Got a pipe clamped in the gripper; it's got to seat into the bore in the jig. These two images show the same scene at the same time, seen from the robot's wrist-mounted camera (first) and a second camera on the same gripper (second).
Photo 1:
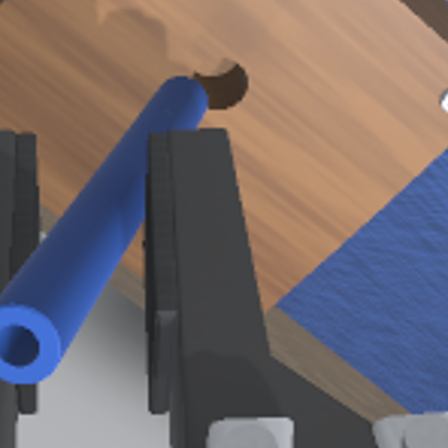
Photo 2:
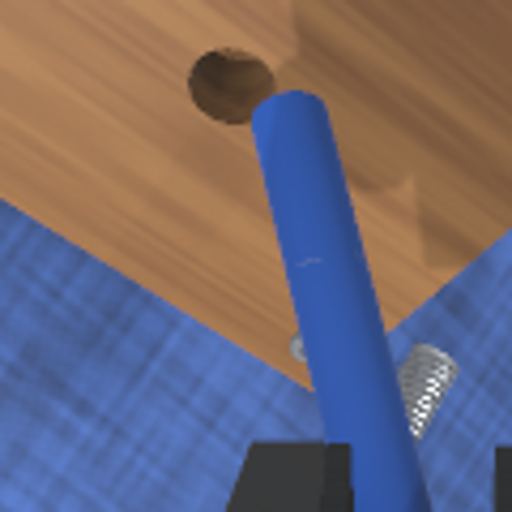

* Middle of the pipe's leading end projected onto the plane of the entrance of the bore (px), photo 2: [292, 87]
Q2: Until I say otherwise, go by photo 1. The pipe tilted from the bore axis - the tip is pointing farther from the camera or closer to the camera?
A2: Farther
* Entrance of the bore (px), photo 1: [219, 84]
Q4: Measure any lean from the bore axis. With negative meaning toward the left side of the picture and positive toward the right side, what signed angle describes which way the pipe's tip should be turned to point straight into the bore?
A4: -11°
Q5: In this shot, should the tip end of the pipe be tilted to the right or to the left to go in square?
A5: It should be tilted to the left.
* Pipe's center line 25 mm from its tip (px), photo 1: [147, 152]
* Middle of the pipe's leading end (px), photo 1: [181, 101]
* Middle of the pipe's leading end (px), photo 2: [289, 119]
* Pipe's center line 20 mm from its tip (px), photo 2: [333, 295]
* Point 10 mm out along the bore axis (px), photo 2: [223, 152]
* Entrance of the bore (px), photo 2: [232, 87]
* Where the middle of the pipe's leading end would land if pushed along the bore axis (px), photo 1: [179, 85]
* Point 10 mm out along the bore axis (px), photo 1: [226, 118]
